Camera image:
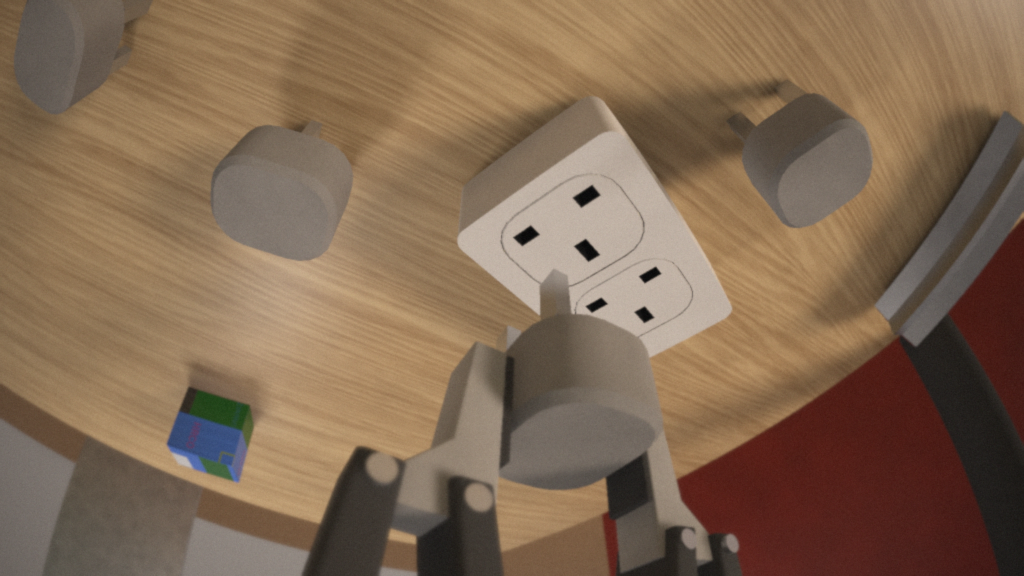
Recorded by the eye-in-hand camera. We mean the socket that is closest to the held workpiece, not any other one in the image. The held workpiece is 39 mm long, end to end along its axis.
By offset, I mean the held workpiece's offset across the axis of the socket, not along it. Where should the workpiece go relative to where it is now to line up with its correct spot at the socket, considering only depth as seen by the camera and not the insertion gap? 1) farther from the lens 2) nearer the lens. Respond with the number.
2
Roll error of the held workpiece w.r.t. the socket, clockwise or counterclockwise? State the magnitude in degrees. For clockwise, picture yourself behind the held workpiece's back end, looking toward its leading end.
21° counterclockwise
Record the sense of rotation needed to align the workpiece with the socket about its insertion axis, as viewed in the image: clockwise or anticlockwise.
clockwise
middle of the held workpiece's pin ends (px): [560, 321]
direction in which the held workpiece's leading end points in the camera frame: [0.03, -0.64, 0.77]
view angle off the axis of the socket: 39°
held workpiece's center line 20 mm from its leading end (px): [564, 381]
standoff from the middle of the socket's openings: 29.7 mm
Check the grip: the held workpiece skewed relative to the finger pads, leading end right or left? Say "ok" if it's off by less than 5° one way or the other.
ok
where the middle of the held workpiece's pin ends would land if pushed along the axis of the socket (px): [549, 250]
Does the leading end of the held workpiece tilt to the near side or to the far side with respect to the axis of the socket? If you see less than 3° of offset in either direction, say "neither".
far side
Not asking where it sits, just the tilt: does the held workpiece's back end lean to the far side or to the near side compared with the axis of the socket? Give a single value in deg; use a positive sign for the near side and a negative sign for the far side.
5
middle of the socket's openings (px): [574, 236]
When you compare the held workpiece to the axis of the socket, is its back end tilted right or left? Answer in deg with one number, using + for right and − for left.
-3
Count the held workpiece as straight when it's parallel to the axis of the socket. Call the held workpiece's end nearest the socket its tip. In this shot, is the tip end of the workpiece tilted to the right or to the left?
It's tilted to the right.
